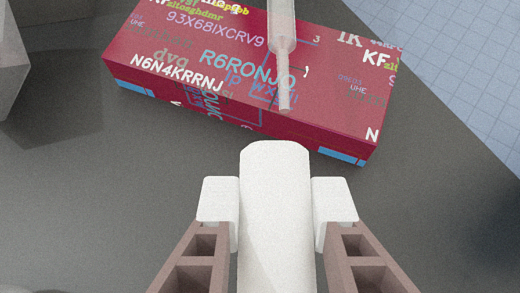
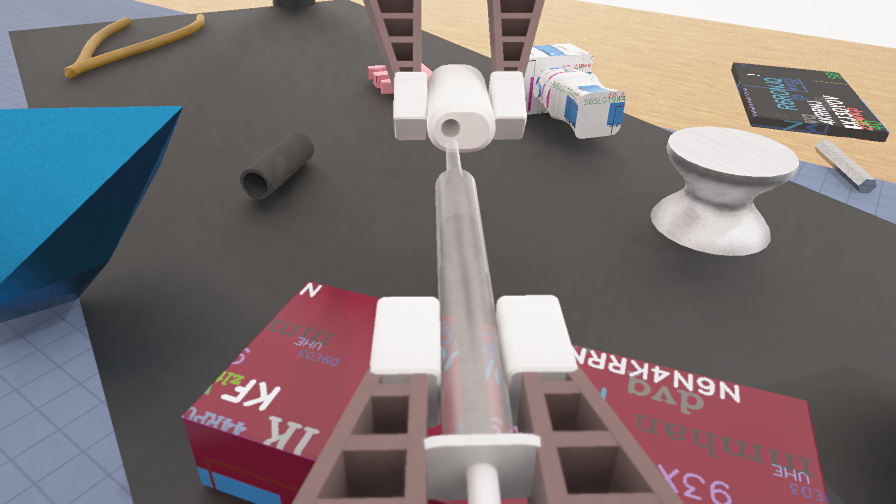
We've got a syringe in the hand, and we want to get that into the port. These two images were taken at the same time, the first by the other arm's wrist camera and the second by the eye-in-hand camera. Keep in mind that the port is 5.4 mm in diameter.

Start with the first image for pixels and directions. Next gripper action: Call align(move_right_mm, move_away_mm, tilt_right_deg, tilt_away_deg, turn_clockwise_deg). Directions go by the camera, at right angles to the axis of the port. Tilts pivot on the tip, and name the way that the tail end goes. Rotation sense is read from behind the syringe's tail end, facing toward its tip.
align(-0.1, 0.0, 0, 0, 0)
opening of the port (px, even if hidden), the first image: [285, 147]
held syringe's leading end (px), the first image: [284, 111]
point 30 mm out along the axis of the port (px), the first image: [282, 60]
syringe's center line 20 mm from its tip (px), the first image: [282, 56]
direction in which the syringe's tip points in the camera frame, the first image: [0.00, 0.91, -0.41]
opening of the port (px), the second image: [450, 128]
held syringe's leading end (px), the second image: [451, 144]
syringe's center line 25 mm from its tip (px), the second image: [455, 188]
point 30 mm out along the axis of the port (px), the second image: [454, 175]
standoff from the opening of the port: 11.7 mm
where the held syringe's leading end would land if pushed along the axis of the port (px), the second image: [450, 128]
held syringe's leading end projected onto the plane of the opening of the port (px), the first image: [285, 147]
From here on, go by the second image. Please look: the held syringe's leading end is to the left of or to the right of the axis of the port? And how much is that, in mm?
0.1 mm left
